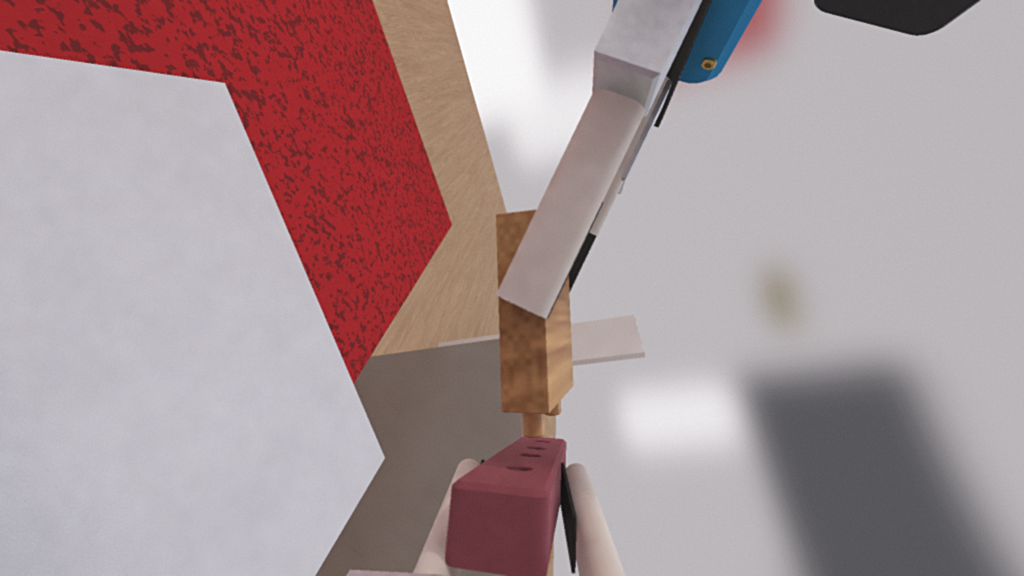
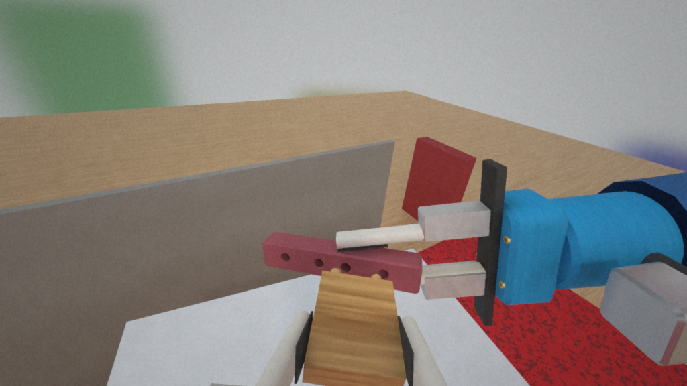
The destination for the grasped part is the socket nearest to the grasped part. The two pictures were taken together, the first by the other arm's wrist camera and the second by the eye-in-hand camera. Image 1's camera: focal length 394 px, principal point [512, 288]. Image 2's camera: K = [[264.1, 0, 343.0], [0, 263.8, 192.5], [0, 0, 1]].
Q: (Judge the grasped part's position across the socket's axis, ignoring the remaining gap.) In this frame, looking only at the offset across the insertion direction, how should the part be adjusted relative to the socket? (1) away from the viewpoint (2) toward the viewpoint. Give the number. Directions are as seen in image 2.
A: 1
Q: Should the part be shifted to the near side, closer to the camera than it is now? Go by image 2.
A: No
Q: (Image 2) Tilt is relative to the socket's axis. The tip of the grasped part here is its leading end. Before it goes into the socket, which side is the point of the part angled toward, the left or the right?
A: It's angled toward the left.
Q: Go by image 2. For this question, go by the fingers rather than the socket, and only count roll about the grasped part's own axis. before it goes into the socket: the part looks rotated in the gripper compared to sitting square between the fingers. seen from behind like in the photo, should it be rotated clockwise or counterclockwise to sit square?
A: counterclockwise
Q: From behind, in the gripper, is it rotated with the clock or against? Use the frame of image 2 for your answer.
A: with
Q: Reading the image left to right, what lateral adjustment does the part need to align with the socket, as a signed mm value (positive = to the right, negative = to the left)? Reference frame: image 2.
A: +4.3 mm
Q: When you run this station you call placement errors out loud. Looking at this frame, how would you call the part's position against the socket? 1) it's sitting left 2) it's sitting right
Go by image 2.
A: 1
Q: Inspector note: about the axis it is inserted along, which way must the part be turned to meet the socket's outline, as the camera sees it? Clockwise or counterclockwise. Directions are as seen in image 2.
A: counterclockwise
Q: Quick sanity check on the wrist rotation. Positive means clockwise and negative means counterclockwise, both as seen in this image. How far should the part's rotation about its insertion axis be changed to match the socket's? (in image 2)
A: -8°
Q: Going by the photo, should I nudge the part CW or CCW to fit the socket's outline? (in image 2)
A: Nudge it 8° CCW.
